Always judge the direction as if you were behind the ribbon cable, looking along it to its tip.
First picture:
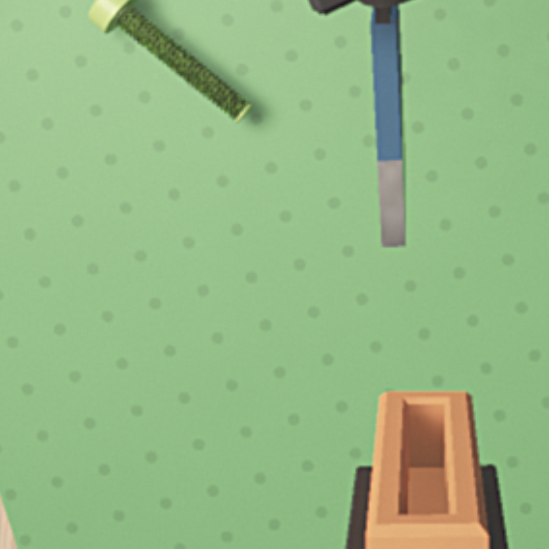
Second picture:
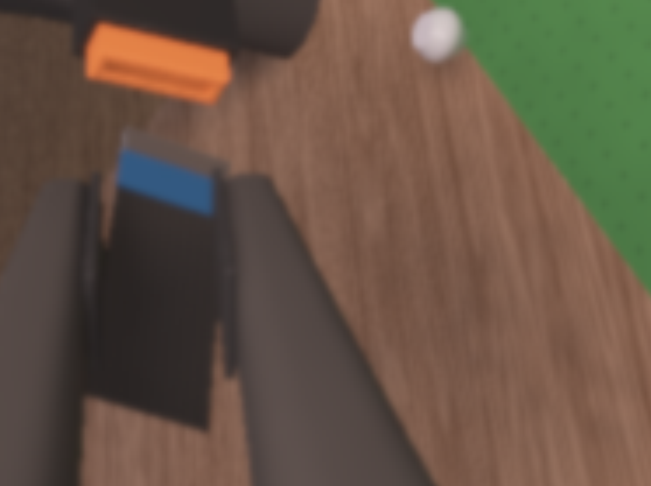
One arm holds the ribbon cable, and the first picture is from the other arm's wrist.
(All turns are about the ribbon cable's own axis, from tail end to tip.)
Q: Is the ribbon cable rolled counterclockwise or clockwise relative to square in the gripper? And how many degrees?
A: clockwise, 22°
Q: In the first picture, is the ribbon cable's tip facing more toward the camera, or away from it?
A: away
